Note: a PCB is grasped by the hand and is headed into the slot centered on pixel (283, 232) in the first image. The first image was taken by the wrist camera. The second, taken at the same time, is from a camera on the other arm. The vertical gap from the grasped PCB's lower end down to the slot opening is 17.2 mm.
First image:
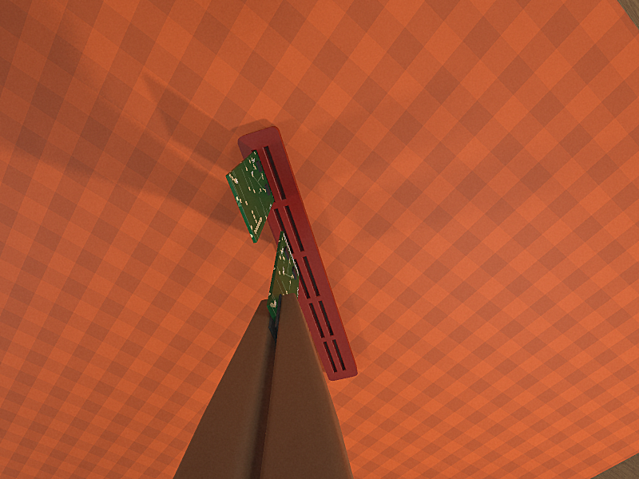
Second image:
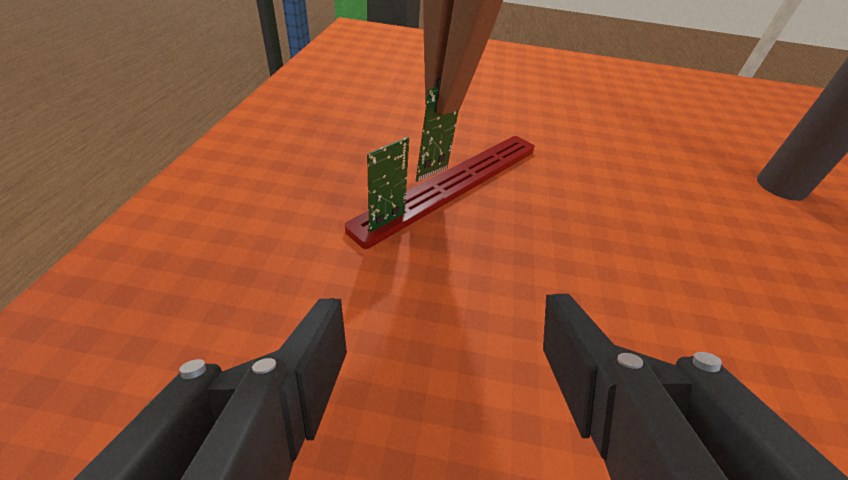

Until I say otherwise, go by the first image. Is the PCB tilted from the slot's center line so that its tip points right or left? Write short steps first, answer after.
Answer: Tip at (290, 253)
30 mm back along its center line: (286, 283)
If it were straight, that would be at (285, 279)
The difference has a component of 1.9 px right
At about 1.94 px/mm, that's 1.9 / 1.94 = 1.0 mm
Its tail end leans asin(1.0 / 30) = 2° that way, so its tip points left
Final answer: Left
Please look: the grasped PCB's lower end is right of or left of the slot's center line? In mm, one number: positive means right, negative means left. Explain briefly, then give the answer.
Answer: Tip at (290, 253), slot at (283, 232)
Gap along the axis ≈ 17.2 mm
Pushed straight in, it lands at (292, 241)
Its miss has a component of 10.1 px right
Scale that way ≈ 1.55 px/mm
Offset = 10.1 / 1.55 = 6.5 mm
Final answer: 6.5
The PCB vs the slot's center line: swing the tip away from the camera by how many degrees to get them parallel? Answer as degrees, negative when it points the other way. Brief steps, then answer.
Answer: If it were straight, the PCB would be seen about 27° from end-on
It's seen about 31° from end-on
Its tail end leans 31 - 27 = 4° farther from the camera, so its tip points closer to the camera
Final answer: 4
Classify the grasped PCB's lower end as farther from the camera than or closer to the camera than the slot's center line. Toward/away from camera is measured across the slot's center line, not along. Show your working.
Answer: The first image: tip at (290, 253), slot at (283, 232)
The second image: tip at (431, 175), slot at (425, 199)
Let g be the gap along the axis, d the offset away from the first image's camera, and s the offset to the right in the first image
s ≈ 6.5 mm
In the first image it looks 11.4 mm out along the axis: 0.41 g + 0.91 d - 0.04 s = 11.4
In the second image it looks 18.3 mm out along the axis: 0.78 g + 0.2 d + 0.59 s = 18.3
Solving: g = 17.3 mm, d = 5.0 mm
Final answer: Farther
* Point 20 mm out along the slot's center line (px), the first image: (280, 245)
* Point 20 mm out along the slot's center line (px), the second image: (427, 177)
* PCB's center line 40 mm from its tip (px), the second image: (440, 124)
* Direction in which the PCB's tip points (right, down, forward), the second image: [-0.14, 0.75, 0.65]
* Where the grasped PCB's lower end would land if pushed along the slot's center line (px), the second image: (429, 193)
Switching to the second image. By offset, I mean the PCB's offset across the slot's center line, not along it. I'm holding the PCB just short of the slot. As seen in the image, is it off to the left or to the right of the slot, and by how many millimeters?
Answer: To the right, 2.7 mm
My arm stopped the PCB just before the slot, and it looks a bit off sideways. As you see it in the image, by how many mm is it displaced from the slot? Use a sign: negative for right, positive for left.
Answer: -2.7 mm
